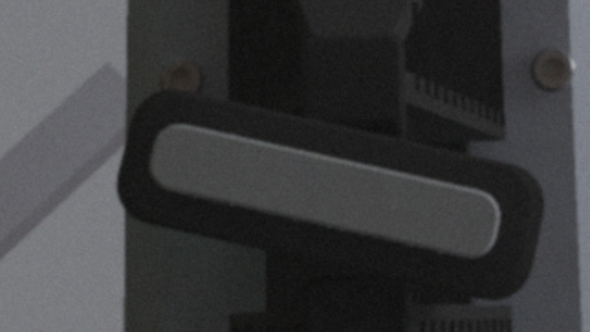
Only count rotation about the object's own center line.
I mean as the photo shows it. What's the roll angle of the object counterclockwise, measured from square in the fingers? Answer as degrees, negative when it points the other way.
-14
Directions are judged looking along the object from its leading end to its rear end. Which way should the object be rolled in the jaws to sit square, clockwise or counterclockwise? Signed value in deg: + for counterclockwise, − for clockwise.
+14
